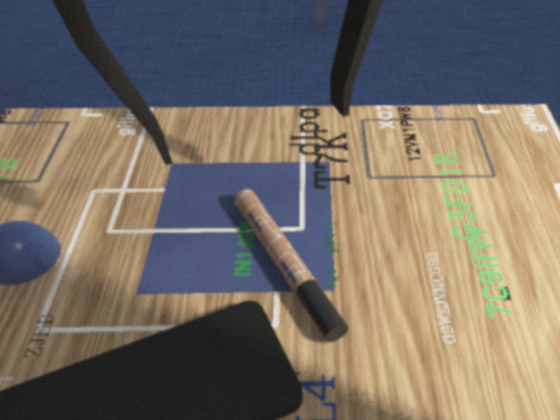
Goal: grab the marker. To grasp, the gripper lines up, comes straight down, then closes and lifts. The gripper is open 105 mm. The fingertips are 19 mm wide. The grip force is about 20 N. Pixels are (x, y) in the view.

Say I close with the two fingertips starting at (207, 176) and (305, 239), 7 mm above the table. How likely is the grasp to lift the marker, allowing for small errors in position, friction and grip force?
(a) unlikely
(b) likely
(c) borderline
a
